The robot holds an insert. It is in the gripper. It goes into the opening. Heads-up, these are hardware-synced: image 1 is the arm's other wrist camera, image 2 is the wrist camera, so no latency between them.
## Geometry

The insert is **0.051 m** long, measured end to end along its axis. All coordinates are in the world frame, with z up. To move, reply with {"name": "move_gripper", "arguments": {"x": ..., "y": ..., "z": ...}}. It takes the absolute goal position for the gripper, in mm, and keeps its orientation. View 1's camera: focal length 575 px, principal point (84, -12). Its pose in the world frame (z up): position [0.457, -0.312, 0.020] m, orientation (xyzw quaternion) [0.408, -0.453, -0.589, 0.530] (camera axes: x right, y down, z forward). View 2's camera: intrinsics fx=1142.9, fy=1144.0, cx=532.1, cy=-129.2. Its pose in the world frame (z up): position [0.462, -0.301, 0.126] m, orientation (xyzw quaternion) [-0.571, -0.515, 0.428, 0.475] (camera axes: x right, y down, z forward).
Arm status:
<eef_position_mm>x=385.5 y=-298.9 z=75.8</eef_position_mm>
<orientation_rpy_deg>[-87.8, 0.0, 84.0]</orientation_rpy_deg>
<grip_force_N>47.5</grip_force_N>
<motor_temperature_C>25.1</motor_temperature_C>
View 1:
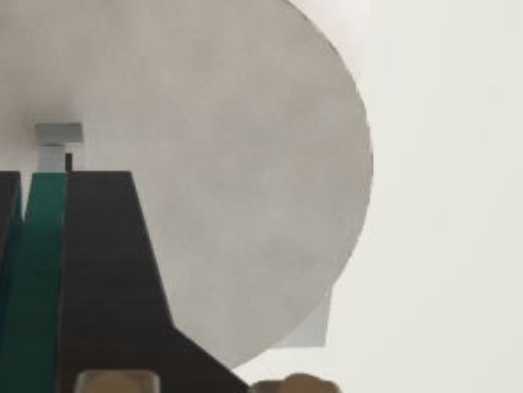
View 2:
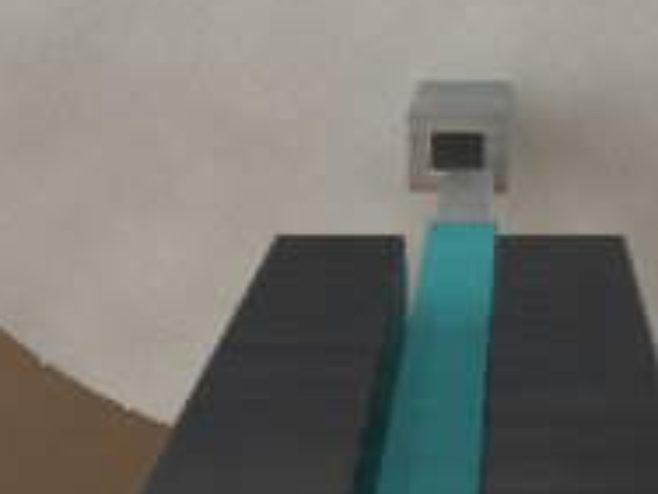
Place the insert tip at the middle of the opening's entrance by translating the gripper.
{"name": "move_gripper", "arguments": {"x": 384.2, "y": -299.9, "z": 78.4}}
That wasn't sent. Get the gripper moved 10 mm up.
{"name": "move_gripper", "arguments": {"x": 385.5, "y": -298.9, "z": 85.8}}
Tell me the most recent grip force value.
47.5 N
